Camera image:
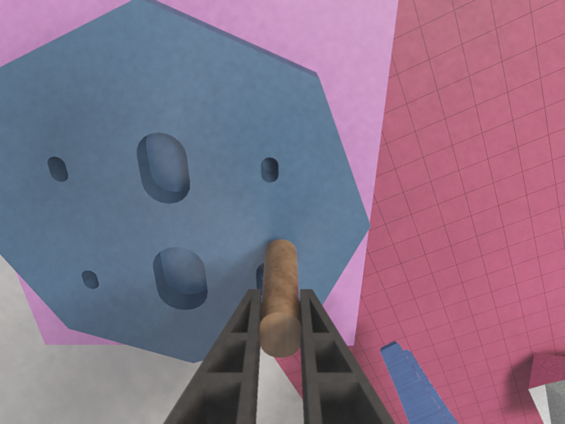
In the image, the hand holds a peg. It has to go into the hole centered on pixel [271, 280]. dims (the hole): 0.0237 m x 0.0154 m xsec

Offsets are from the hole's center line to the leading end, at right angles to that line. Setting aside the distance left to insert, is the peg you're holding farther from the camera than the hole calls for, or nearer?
Nearer
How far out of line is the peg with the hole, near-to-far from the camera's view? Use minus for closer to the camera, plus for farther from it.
-15.6 mm
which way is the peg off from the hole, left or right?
right
